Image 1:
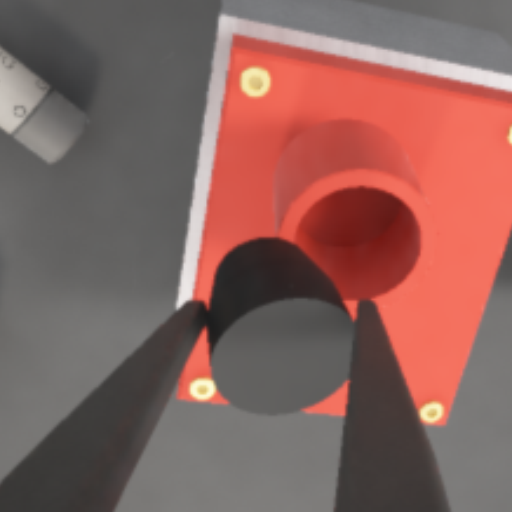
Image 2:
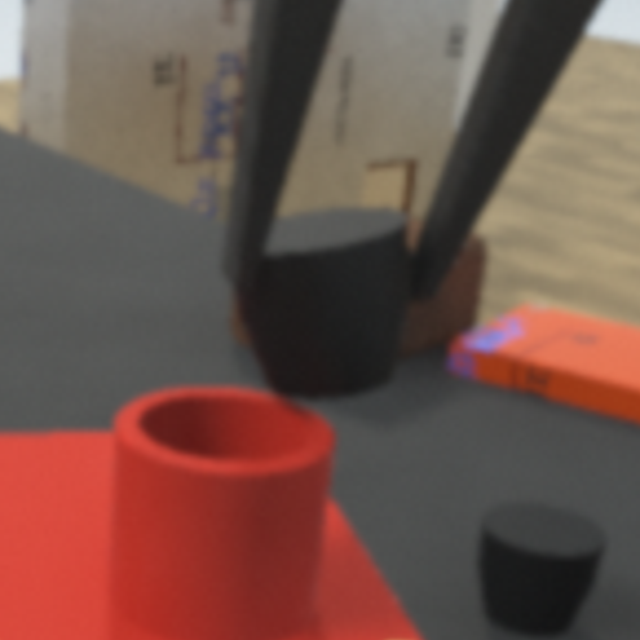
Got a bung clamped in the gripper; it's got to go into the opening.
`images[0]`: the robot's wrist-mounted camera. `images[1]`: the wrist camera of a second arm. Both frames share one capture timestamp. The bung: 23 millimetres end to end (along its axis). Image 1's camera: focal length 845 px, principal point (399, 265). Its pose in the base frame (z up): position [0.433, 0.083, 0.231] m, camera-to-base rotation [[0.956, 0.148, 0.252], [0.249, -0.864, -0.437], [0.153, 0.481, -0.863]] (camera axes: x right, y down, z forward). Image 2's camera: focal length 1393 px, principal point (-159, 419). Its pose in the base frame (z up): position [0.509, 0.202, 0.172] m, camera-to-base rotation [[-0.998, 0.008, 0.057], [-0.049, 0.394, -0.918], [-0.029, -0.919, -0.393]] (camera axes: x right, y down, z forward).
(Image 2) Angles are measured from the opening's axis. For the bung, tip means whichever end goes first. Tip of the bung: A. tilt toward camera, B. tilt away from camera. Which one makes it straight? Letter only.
B
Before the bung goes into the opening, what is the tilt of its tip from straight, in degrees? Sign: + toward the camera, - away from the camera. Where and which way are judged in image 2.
+2°
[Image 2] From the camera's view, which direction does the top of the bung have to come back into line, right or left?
Right
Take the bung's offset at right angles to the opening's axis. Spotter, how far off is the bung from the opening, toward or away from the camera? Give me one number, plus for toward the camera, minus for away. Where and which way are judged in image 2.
-11.7 mm
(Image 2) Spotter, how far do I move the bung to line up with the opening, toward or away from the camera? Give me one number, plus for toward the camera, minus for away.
+11.7 mm
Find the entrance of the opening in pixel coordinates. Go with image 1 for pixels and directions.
(358, 245)
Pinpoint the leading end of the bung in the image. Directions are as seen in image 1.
(263, 277)
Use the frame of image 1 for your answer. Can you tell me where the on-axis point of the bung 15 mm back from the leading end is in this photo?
(278, 329)
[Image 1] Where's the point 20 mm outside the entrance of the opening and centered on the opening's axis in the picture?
(371, 299)
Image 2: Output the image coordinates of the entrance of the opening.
(223, 426)
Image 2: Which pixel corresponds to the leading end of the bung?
(330, 379)
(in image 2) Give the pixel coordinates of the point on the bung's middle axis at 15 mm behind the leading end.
(320, 282)
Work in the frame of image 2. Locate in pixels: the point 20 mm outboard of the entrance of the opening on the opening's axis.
(235, 294)
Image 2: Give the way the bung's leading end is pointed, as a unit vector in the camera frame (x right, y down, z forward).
[0.21, 0.93, 0.29]
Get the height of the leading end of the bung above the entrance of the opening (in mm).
4.2
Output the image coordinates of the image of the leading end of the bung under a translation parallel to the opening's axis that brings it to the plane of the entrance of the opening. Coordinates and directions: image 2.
(327, 405)
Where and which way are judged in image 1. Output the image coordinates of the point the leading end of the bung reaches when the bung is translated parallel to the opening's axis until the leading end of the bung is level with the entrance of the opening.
(262, 266)
